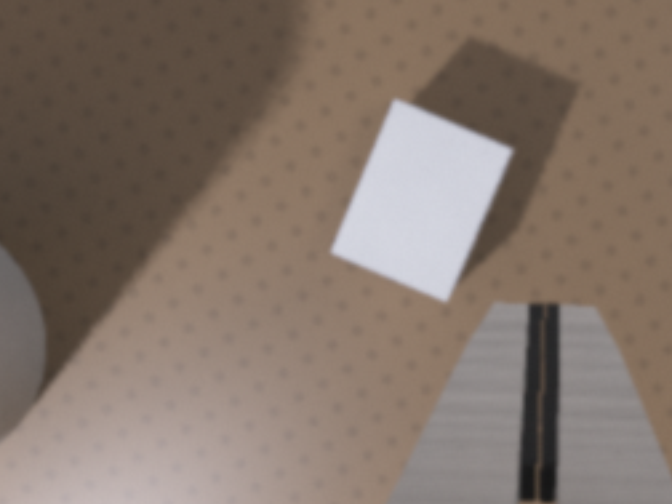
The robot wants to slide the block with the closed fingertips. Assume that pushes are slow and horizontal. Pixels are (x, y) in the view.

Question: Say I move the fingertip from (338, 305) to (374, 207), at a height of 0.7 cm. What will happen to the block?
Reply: It slides, and turns clockwise by about 15° (seen from above).
